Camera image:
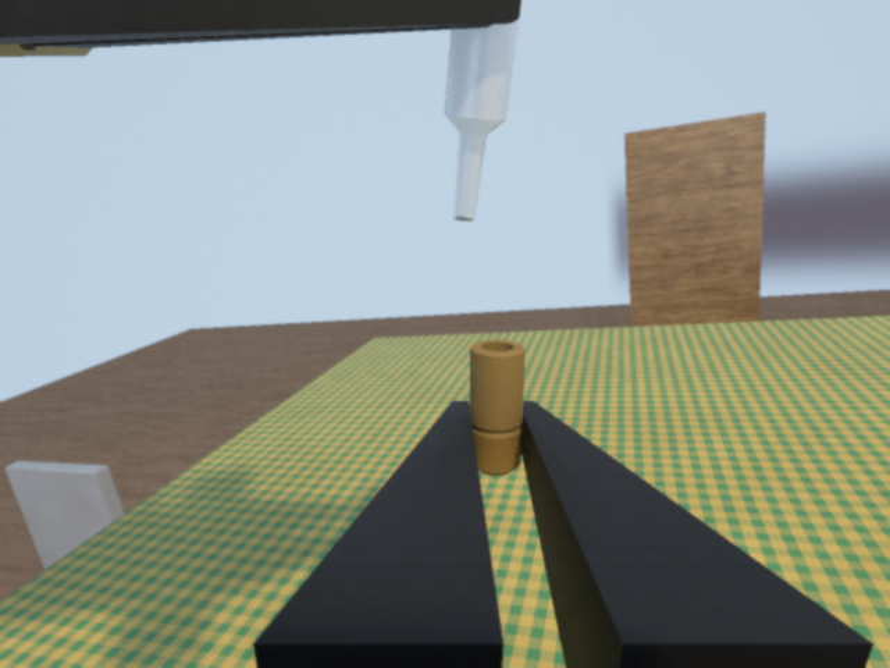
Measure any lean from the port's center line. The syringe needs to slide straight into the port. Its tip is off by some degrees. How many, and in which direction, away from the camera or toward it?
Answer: 9 degrees, away from the camera.
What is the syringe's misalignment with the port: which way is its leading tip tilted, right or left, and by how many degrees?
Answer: Left, 6 degrees
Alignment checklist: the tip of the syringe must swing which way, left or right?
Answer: right
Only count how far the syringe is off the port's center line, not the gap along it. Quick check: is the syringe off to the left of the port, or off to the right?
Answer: It's off to the left.
